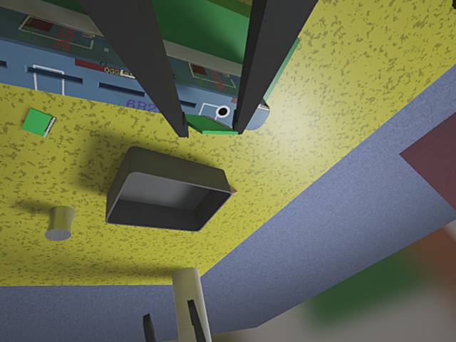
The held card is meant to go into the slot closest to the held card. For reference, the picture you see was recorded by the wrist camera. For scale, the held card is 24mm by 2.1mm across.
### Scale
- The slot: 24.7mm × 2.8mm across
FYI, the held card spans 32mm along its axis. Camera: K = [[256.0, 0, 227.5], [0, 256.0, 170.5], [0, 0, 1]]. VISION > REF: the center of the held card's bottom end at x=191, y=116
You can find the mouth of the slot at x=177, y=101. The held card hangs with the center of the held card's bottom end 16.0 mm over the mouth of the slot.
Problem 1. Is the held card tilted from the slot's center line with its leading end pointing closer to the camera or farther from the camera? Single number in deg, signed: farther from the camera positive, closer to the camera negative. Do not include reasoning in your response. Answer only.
12

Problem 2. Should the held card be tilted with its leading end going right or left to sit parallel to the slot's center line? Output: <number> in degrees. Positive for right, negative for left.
24

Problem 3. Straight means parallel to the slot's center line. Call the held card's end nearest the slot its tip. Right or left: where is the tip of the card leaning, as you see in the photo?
left

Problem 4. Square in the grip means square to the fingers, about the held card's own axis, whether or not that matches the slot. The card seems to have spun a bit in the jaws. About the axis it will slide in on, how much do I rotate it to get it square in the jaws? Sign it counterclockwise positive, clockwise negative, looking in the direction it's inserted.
17°

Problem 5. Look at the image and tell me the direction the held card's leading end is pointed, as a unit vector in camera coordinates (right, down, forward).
[-0.60, -0.42, 0.68]

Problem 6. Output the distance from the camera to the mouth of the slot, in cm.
17.6 cm

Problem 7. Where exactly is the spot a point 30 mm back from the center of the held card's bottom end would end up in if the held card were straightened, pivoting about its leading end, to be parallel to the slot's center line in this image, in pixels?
x=200, y=148

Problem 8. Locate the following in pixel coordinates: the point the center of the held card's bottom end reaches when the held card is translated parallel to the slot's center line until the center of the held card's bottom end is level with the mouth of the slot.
x=187, y=101
